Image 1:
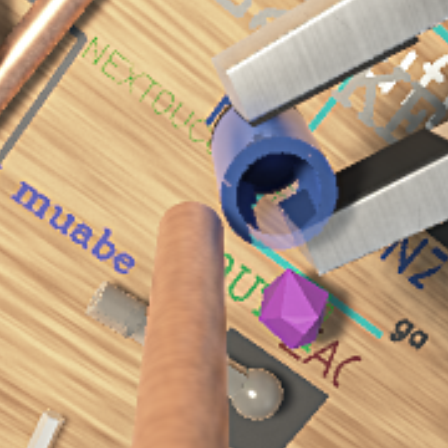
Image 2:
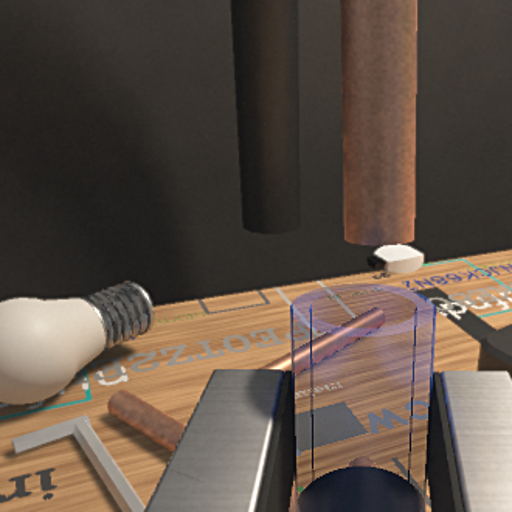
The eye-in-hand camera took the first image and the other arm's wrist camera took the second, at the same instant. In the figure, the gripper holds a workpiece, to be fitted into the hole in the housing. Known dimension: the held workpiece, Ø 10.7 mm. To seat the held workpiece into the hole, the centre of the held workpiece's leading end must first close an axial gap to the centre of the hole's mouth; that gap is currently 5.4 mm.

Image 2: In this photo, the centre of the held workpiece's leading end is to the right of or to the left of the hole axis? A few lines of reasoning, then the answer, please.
Tip at [379, 238], hole at [363, 307]
Gap along the axis ≈ 5.4 mm
Pushed straight in, it lands at [378, 271]
Its miss has a component of 14.2 px to the right
Scale that way ≈ 6.94 px/mm
Offset = 14.2 / 6.94 = 2.0 mm
=> Right

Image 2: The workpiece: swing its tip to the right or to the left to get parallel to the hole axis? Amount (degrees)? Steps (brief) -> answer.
Tip at [379, 238]
30 mm back along its center line: [378, 27]
If it were straight, that would be at [384, 26]
The difference has a component of 5.1 px to the left
At about 7.22 px/mm, that's 5.1 / 7.22 = 0.7 mm
Its back end leans asin(0.7 / 30) = 1° that way, so its tip points to the right
=> Left, 1°

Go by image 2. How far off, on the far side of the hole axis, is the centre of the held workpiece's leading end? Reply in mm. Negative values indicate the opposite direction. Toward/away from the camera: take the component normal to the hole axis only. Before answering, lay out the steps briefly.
Image 2: tip at [379, 238], hole at [363, 307]
Image 1: tip at [191, 232], hole at [278, 194]
Let g be the gap along the axis, d the offset away from image 2's camera, and s the offset to the right in image 2
s ≈ 2.0 mm
In image 2 it looks 10.6 mm out along the axis: 0.93 g + 0.36 d = 10.6
In image 1 it looks -15.4 mm across the axis (right is positive): -1.0 d - 0.07 s = -15.4
Solving: g = 5.5 mm, d = 15.3 mm
=> 15.3

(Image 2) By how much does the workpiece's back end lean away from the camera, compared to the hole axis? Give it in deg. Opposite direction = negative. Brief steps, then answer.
If it were straight, the workpiece would be seen about 75° from end-on
It's seen about 78° from end-on
Its back end leans 78 - 75 = 3° further from the camera, so its tip points nearer to the camera
=> 3
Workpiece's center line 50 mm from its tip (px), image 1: [183, 386]
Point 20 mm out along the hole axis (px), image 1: [292, 234]
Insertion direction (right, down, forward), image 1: [-0.04, -0.43, 0.90]
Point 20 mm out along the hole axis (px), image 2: [365, 155]
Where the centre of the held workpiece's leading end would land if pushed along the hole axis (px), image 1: [190, 222]
